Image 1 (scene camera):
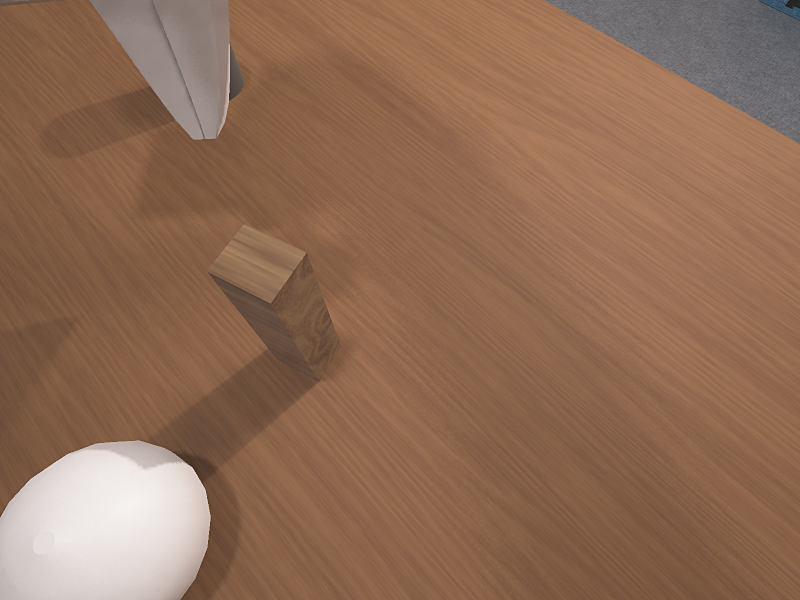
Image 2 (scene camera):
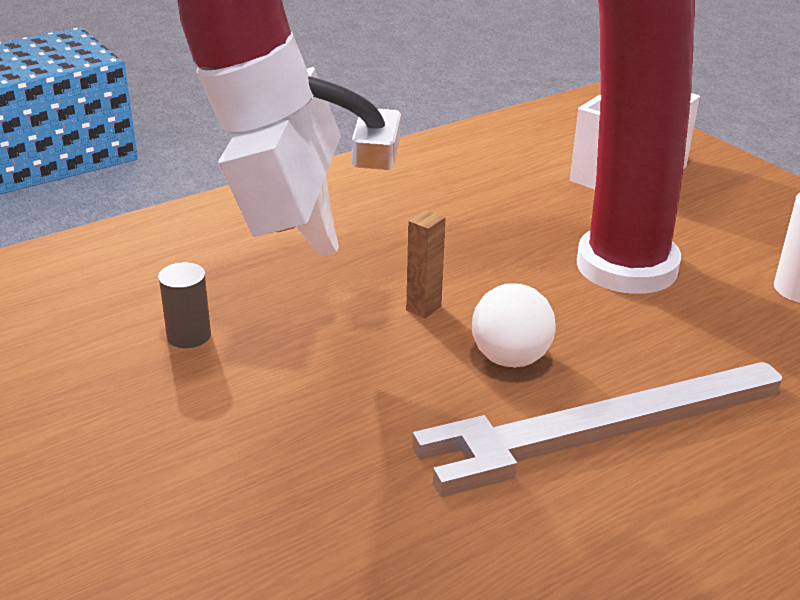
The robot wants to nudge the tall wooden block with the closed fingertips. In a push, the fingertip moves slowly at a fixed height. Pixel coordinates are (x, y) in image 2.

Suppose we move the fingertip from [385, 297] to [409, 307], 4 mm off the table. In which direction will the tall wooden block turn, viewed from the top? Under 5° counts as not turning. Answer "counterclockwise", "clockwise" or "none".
counterclockwise
